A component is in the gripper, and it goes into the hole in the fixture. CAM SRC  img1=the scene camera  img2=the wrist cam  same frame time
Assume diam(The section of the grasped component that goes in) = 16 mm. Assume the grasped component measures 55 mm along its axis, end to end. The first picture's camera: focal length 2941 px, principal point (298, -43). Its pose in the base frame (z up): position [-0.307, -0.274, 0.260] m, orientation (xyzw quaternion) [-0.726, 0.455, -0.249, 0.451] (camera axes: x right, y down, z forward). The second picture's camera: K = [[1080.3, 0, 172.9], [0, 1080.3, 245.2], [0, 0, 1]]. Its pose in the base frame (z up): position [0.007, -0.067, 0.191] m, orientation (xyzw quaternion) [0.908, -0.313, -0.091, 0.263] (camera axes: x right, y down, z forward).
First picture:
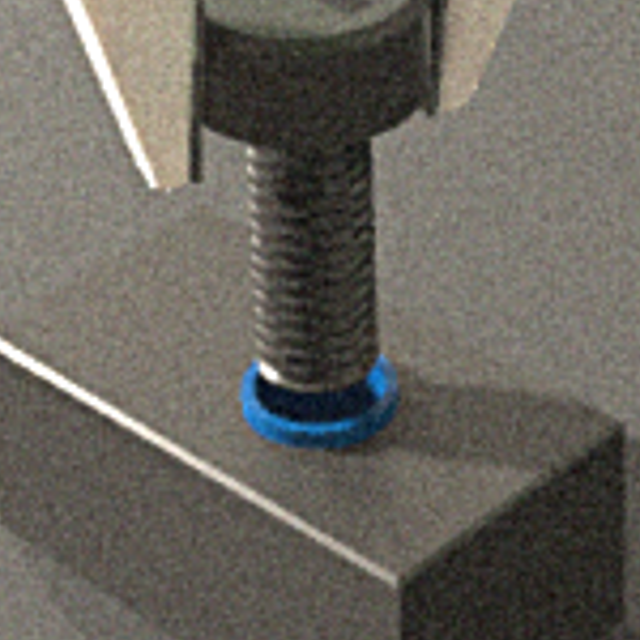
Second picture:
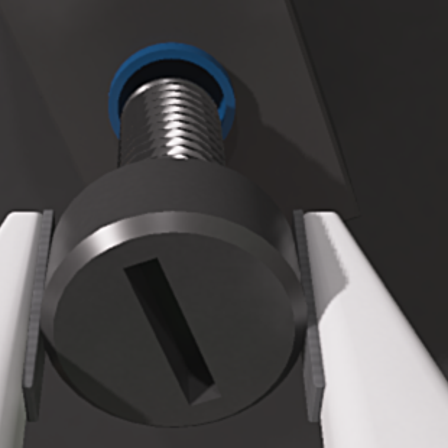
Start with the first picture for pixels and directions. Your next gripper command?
It's lined up and straight, so slide it straight in.
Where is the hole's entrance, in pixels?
(319, 384)
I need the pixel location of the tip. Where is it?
(318, 359)
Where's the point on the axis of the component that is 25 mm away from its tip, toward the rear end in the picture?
(310, 193)
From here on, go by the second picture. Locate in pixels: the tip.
(170, 122)
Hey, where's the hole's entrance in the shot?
(171, 109)
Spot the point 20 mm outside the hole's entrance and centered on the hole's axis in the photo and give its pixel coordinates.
(171, 168)
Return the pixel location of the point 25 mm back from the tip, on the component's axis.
(171, 203)
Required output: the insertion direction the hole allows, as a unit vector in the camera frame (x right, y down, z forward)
[0.00, -0.53, 0.85]
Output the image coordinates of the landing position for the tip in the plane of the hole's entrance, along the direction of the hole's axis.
(170, 111)
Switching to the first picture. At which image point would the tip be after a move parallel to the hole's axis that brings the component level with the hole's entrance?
(319, 386)
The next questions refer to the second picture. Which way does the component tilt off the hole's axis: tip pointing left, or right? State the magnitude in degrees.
1° left
